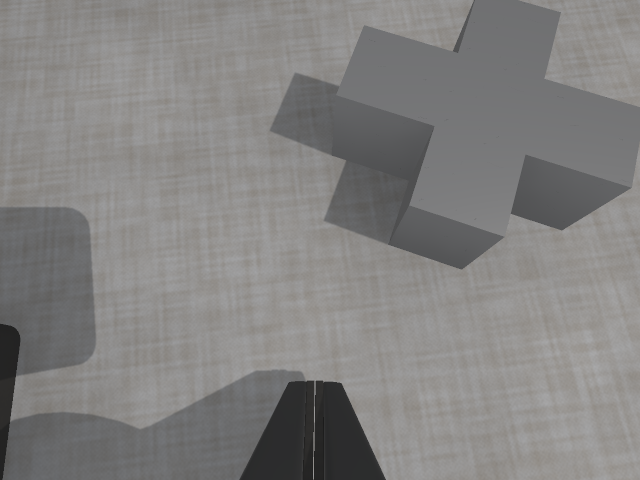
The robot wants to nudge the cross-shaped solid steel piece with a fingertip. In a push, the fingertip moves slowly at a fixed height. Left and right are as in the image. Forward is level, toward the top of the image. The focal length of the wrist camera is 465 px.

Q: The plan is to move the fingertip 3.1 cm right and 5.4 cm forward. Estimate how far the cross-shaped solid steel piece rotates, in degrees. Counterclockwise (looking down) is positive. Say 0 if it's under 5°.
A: 0
